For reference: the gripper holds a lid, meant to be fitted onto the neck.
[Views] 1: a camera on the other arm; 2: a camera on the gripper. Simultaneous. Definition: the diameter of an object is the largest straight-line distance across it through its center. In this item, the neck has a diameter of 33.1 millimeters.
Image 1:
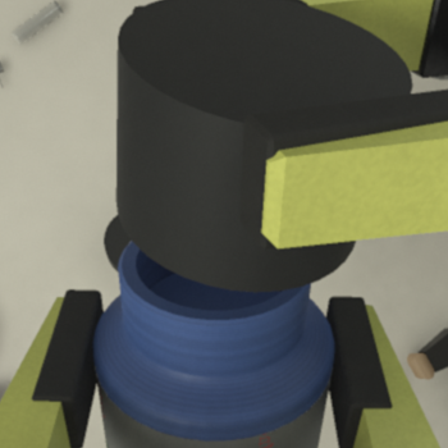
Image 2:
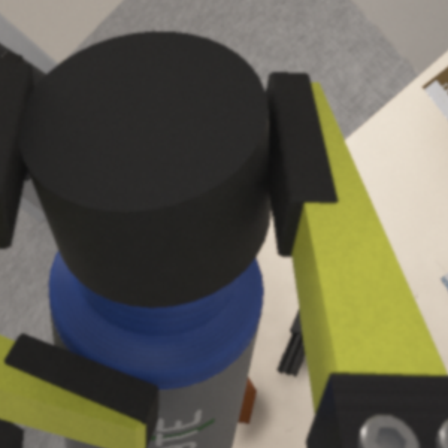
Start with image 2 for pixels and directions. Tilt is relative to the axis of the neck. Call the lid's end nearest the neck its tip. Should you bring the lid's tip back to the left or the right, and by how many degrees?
The left, 9.0°

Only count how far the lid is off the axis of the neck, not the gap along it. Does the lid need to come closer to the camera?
No.

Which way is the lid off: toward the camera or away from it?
Toward the camera, 3.9 mm.

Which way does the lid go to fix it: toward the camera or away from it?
Away from the camera, 3.9 mm.

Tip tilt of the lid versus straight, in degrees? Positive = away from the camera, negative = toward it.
+3.5°
